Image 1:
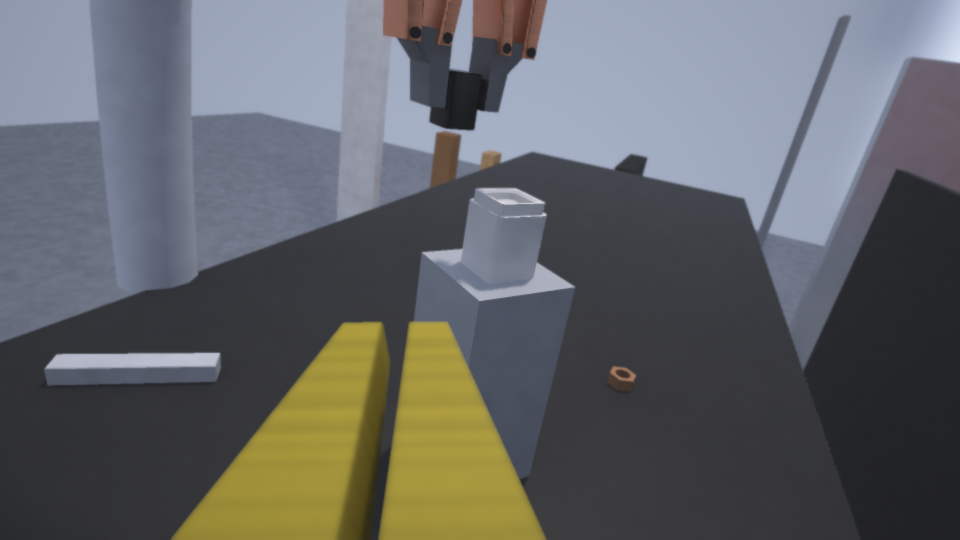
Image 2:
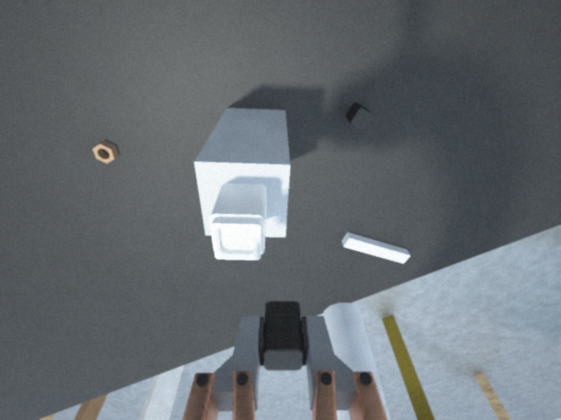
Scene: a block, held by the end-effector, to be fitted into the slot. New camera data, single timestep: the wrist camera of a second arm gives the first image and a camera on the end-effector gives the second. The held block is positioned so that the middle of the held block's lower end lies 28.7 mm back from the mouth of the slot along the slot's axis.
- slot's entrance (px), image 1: (509, 195)
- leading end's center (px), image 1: (451, 126)
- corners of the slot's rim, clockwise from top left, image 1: (481, 190), (514, 189), (538, 201), (504, 202)
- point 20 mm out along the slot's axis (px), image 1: (516, 156)
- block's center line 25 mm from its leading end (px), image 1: (458, 71)
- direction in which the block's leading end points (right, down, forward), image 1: [-0.15, 0.91, 0.39]
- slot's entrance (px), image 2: (236, 242)
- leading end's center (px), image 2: (282, 311)
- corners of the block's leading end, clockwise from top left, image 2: (266, 301), (299, 301), (297, 320), (267, 320)
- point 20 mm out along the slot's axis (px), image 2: (232, 269)
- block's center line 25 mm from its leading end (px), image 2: (283, 360)
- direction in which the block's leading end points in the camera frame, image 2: [-0.01, -0.57, 0.82]
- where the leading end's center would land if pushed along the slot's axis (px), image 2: (281, 269)
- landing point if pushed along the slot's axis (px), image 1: (444, 184)
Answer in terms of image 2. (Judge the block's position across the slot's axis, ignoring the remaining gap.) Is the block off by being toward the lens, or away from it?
Away from the lens, 19.7 mm.
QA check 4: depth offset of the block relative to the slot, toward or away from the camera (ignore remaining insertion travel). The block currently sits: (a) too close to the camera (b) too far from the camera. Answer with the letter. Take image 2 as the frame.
b
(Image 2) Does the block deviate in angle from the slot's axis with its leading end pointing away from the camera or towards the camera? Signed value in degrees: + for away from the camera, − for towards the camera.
0
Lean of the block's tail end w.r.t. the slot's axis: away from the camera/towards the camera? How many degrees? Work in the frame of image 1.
0°
